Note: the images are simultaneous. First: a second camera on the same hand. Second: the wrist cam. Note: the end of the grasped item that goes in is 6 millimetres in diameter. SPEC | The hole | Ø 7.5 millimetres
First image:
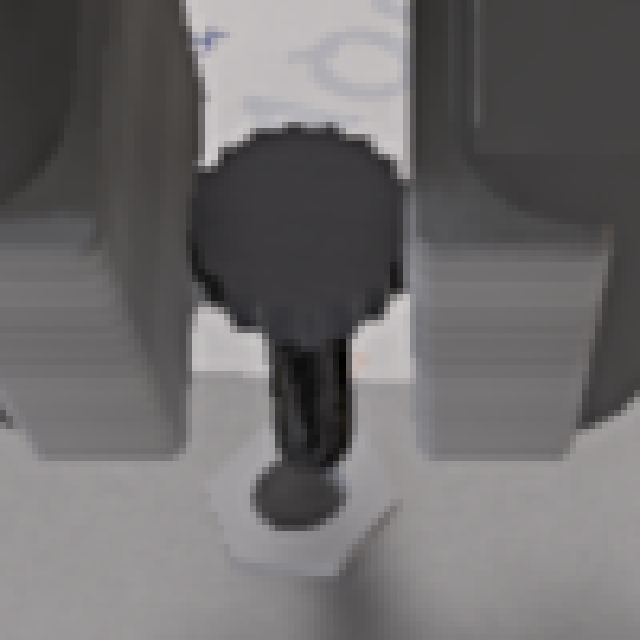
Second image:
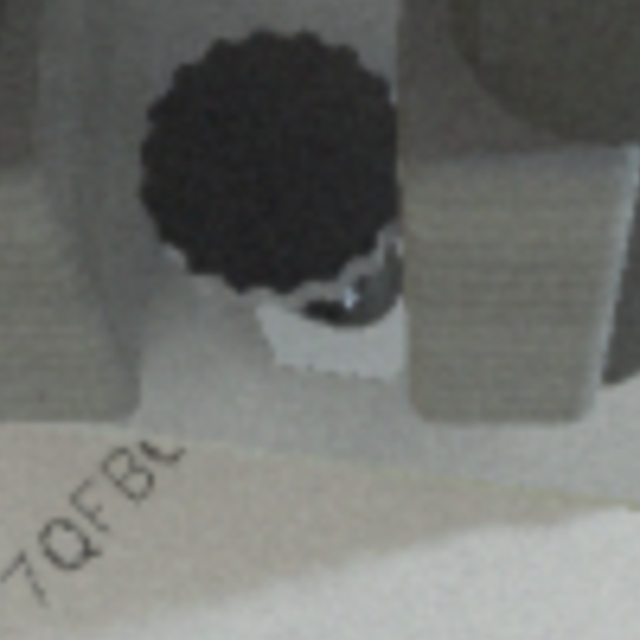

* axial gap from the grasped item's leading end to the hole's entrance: 5 mm
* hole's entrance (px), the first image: x=299, y=492
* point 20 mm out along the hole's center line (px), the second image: x=364, y=262
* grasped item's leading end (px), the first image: x=314, y=440
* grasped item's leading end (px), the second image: x=322, y=279
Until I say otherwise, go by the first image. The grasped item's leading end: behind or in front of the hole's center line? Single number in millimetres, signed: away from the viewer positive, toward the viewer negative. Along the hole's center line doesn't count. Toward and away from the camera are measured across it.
0
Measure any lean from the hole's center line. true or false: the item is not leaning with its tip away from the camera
false
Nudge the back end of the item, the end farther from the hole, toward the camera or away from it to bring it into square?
Away from it
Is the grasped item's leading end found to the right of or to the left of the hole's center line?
right
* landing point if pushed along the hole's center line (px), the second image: x=320, y=282
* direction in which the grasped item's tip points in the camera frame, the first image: [-0.03, 0.53, 0.85]
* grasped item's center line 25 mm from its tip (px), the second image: x=281, y=180
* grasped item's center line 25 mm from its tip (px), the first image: x=303, y=252
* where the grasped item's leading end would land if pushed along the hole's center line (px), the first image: x=324, y=484
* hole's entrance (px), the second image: x=348, y=274
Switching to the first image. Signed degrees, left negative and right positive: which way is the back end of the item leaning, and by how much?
+4°
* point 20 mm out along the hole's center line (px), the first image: x=256, y=315
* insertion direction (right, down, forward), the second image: [-0.09, 0.04, 1.00]
